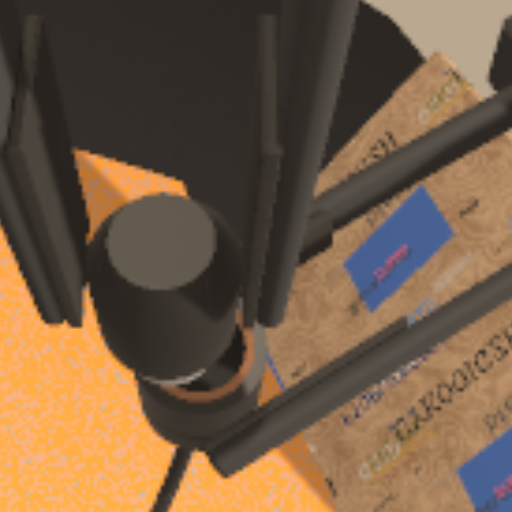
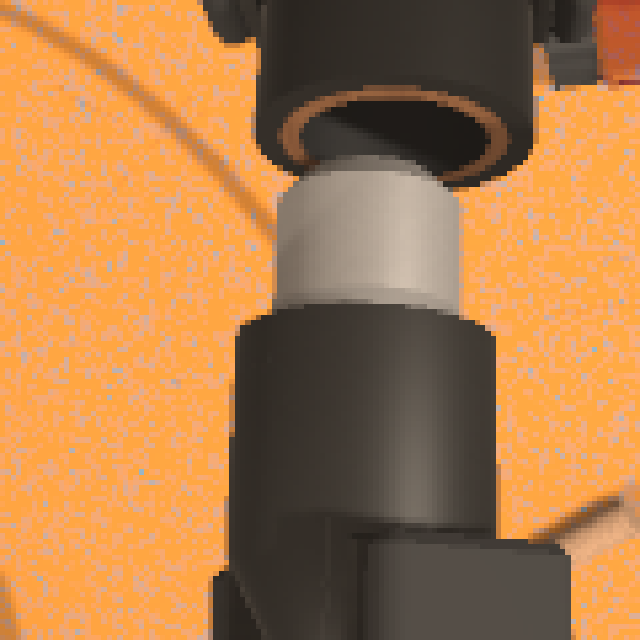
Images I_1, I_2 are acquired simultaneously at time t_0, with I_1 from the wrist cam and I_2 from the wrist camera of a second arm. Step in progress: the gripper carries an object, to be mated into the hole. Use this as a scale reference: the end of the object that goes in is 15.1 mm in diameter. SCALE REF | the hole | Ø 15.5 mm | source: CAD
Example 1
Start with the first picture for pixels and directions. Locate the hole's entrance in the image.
(199, 347)
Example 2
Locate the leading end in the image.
(170, 345)
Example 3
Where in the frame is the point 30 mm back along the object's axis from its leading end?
(163, 268)
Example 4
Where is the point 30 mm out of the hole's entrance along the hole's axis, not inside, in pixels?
(199, 272)
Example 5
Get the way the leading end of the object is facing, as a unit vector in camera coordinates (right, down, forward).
[-0.02, 0.19, 0.98]
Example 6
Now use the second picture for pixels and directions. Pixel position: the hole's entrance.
(394, 140)
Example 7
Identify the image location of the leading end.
(370, 181)
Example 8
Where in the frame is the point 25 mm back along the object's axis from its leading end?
(363, 479)
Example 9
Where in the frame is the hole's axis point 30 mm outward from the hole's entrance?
(387, 511)
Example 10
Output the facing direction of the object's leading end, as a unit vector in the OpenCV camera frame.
[0.00, -0.94, 0.34]
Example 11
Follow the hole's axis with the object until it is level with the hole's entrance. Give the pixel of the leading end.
(370, 162)
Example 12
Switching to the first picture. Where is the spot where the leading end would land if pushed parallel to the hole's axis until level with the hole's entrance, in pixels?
(170, 349)
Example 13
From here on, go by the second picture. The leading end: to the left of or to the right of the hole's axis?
left
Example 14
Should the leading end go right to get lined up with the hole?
yes
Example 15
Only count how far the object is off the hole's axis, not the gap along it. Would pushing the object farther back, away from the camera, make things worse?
Yes
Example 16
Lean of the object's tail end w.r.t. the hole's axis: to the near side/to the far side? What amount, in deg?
0°
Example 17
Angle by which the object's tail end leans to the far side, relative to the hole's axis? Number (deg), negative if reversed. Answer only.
0
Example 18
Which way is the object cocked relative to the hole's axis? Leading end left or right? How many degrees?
0°
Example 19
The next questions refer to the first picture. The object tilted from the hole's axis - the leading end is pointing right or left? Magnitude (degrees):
0°
